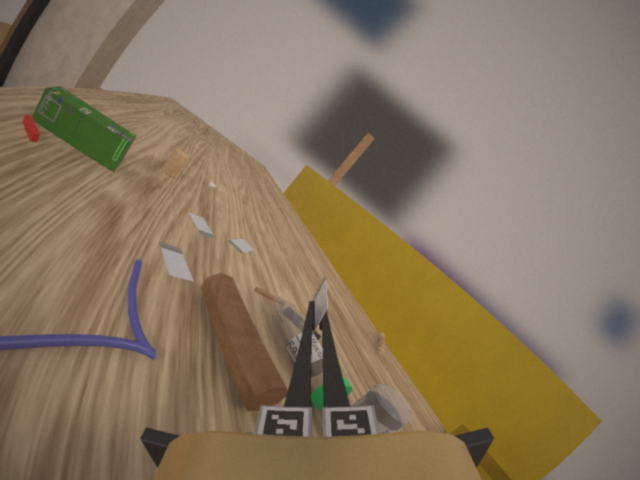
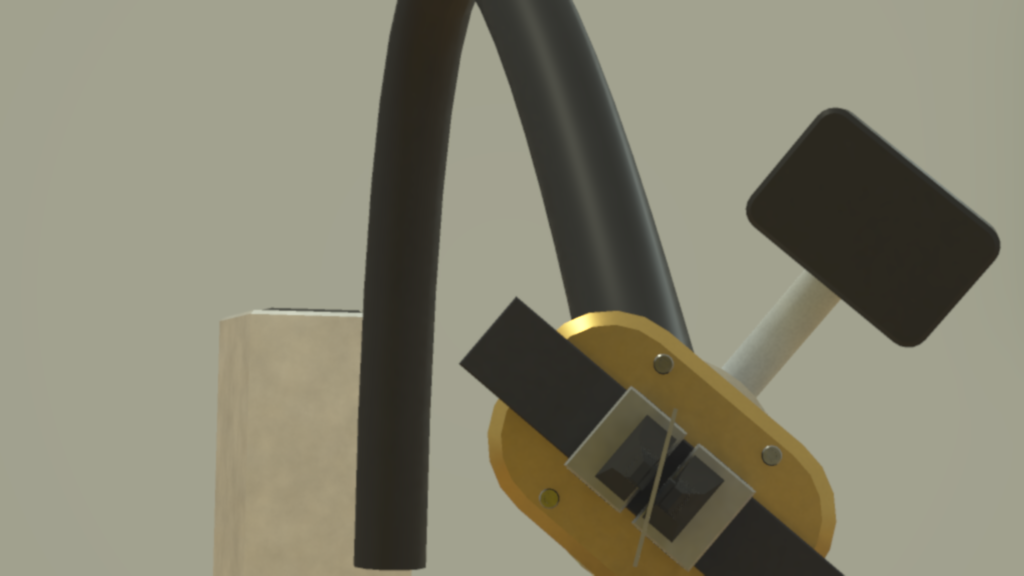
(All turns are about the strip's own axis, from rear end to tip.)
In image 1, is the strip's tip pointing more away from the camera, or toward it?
away

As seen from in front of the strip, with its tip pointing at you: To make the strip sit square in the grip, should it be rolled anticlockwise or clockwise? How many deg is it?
26° clockwise

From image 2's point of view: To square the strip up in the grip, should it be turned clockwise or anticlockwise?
clockwise
